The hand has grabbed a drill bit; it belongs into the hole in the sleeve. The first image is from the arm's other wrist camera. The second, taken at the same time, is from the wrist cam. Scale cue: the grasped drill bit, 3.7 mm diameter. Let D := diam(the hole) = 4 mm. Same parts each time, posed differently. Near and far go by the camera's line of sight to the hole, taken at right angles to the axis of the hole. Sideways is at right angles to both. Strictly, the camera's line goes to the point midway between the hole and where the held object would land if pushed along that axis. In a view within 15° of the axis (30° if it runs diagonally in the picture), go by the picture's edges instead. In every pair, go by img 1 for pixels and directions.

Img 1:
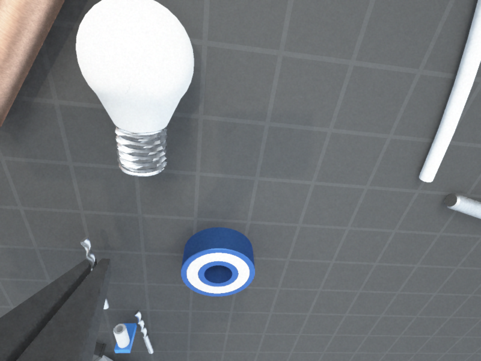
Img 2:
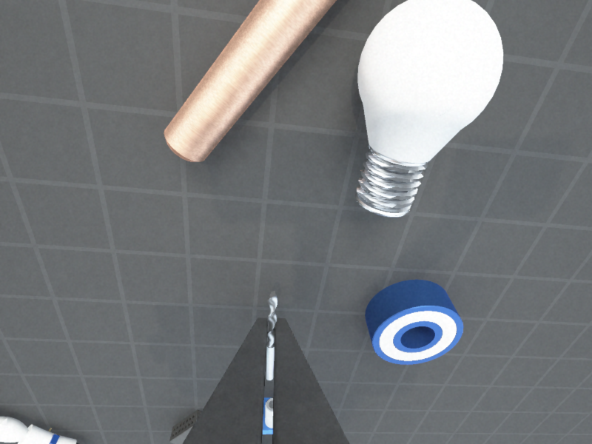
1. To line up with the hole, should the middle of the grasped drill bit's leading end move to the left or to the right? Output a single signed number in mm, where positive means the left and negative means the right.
-2.8
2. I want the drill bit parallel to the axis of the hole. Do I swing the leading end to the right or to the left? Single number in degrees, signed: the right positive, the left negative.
0.6
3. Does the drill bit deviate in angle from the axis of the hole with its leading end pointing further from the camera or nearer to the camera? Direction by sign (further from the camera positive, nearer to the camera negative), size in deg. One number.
-0.8
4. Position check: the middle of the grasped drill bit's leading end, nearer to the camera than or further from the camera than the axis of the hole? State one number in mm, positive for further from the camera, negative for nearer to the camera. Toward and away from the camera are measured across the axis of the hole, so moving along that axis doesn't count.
-0.6
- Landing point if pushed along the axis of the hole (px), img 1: (114, 332)

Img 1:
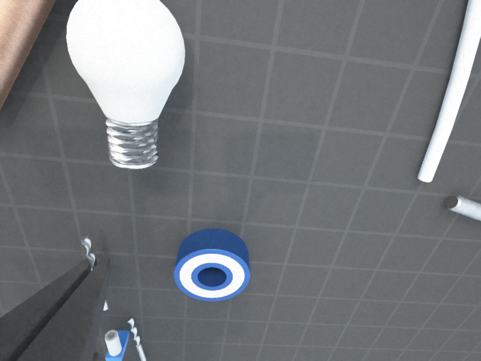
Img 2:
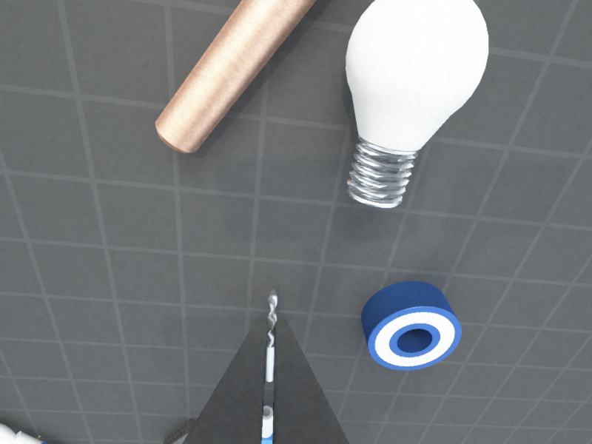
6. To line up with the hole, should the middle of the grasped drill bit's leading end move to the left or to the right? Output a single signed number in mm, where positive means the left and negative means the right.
1.1
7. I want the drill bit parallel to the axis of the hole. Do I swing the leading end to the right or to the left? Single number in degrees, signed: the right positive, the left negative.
0.0
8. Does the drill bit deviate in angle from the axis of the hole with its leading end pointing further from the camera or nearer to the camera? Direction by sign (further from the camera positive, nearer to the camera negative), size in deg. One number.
0.0
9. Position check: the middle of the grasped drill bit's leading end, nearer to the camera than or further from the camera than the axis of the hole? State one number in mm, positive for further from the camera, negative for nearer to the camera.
0.2
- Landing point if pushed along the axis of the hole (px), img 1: (113, 333)

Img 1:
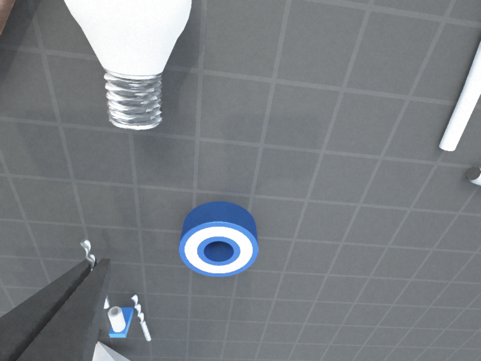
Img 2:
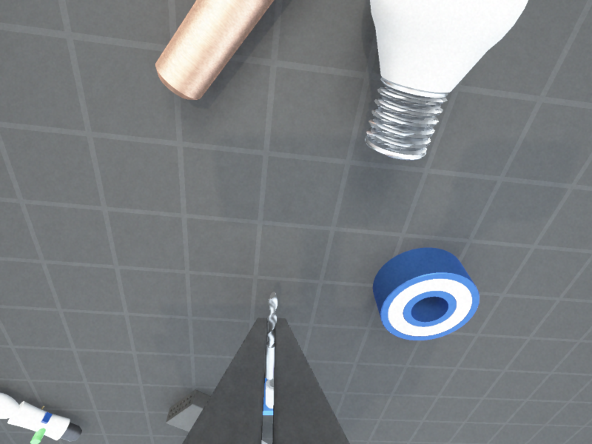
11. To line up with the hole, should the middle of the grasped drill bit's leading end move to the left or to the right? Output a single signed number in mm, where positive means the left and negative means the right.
-2.8
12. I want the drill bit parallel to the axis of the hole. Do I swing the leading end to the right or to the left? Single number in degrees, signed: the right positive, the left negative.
0.0
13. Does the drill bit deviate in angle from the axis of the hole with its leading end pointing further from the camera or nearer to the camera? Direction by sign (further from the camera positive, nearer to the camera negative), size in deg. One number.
0.0
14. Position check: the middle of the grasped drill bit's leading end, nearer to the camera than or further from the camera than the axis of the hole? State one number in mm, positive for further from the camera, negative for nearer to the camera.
-0.8
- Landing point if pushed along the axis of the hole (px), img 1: (109, 315)

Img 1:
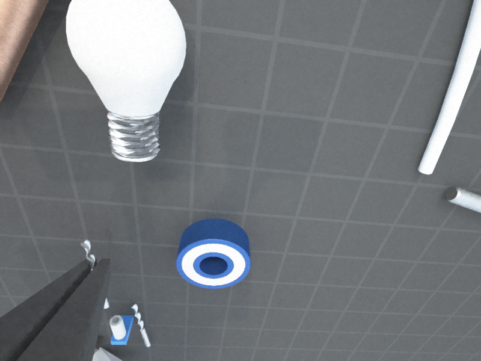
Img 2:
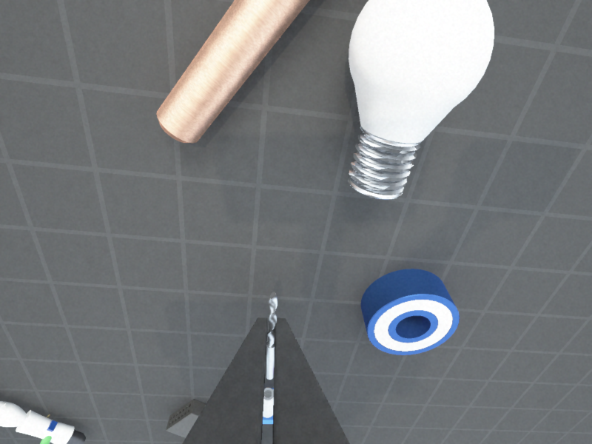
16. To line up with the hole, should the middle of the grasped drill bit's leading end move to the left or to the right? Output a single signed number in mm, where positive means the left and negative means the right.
-2.0
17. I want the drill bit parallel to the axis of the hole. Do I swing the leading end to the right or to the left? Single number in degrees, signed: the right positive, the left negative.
0.0
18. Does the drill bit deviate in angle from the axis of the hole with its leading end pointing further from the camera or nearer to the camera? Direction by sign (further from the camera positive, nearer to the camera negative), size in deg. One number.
0.0
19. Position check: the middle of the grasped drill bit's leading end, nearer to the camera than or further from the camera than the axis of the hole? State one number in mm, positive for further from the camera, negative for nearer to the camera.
-4.0
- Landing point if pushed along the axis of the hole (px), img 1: (114, 327)

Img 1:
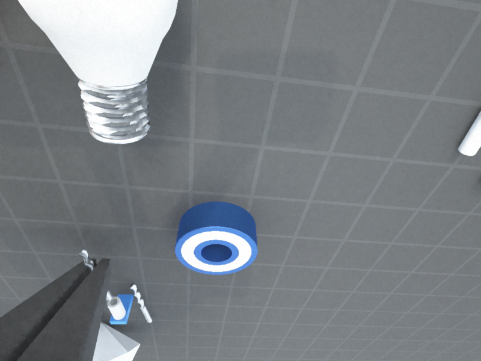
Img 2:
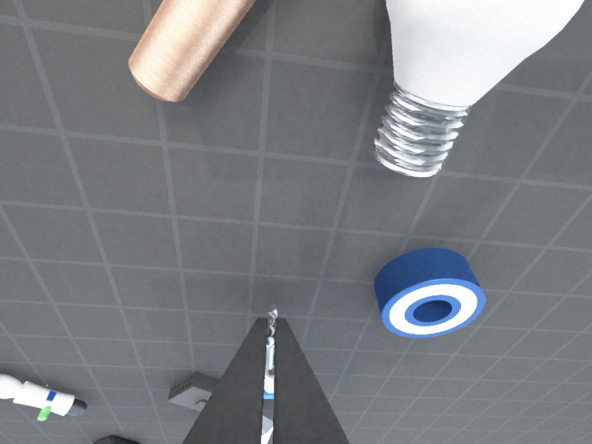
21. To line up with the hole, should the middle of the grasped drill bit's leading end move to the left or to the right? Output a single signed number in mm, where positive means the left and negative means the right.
-0.8
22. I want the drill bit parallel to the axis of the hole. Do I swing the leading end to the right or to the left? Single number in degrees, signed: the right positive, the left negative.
-2.0
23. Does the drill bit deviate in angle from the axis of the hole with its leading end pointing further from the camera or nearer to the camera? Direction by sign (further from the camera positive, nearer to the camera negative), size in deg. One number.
3.3
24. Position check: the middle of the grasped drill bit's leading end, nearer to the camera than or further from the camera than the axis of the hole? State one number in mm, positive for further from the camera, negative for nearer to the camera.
1.0
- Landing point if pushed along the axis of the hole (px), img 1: (111, 301)

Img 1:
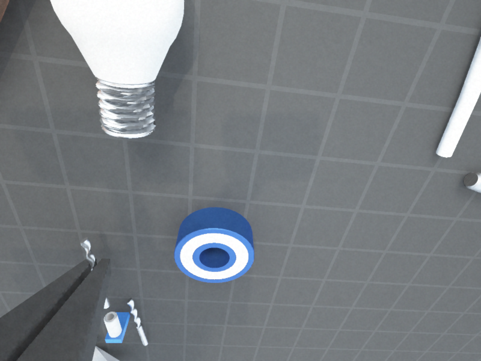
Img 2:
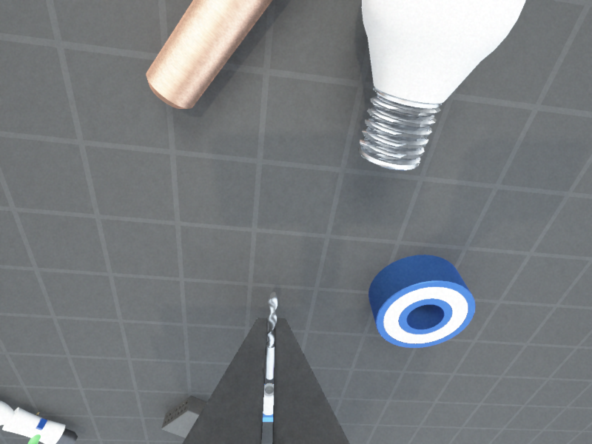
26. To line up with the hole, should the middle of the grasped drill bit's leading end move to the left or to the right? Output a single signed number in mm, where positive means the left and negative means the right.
0.0
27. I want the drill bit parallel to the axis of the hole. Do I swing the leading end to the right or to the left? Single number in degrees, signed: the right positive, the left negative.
0.0
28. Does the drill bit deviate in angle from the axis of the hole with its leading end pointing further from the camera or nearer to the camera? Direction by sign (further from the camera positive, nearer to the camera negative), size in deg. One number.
0.0
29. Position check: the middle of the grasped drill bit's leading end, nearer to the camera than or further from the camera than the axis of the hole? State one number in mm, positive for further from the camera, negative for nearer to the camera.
0.0
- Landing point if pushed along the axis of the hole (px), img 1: (110, 316)
